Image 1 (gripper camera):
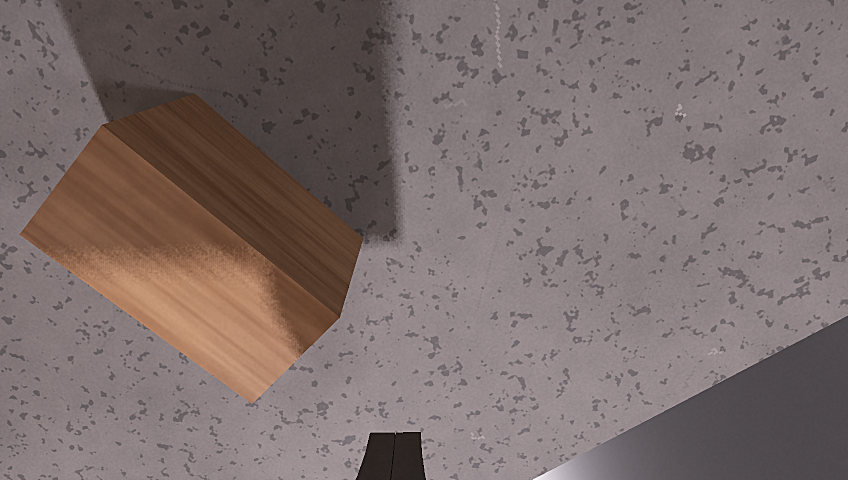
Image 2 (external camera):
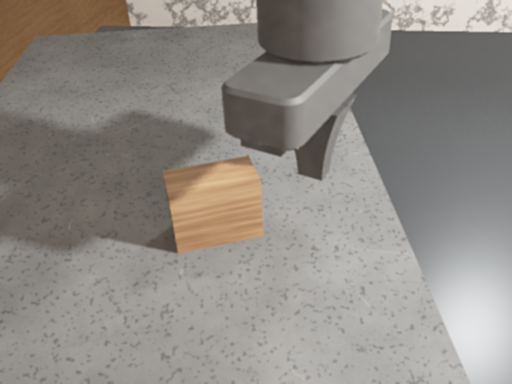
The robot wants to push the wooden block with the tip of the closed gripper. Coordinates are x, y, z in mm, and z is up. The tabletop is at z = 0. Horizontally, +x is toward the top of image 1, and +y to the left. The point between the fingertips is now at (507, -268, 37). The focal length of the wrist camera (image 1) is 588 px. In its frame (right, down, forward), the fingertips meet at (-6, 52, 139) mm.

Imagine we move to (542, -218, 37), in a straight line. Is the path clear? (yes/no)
no

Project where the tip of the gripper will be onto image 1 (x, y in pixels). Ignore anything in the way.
(162, 327)

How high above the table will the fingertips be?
37 mm
